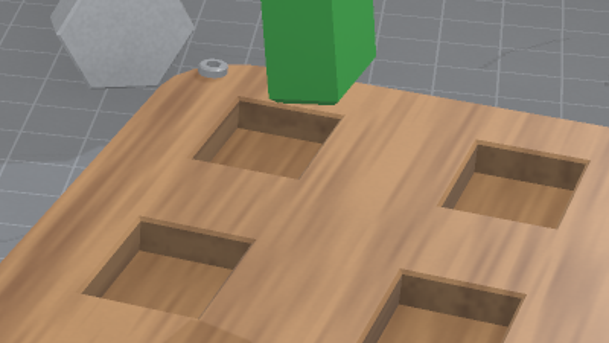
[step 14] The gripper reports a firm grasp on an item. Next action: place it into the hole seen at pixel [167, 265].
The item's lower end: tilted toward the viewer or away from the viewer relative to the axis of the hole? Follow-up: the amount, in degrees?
toward, 3°
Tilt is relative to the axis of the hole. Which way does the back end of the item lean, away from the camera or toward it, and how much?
Away from the camera, 3 degrees.
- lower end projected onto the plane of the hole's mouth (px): (310, 233)
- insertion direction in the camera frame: [-0.02, 0.85, 0.52]
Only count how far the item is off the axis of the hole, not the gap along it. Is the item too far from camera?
Yes
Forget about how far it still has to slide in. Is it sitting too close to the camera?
No
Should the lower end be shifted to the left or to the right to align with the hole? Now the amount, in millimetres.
left, 18 mm
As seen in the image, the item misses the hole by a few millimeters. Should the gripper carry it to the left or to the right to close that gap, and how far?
To the left, 18 mm
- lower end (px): (323, 83)
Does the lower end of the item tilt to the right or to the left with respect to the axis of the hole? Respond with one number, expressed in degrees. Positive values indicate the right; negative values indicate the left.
+9
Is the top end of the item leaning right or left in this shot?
Left.
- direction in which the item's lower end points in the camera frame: [0.12, 0.88, 0.46]
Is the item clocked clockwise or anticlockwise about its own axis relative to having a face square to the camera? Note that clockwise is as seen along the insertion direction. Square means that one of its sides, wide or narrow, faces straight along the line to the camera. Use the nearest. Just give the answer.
clockwise
